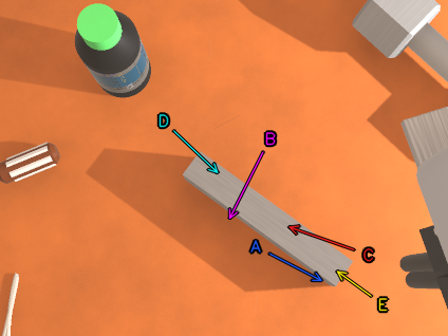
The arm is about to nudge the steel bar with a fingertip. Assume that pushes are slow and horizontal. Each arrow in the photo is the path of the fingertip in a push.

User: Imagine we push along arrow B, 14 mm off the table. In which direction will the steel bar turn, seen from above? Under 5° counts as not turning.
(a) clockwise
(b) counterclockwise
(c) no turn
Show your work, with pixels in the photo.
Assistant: The push goes from (263, 152) to (229, 218).
In the photo, it goes mostly down.
The center of mass is at (266, 219).
The push's line passes left of the center of mass.
Pushing down, left of the center of mass, turns it counterclockwise.
Answer: b
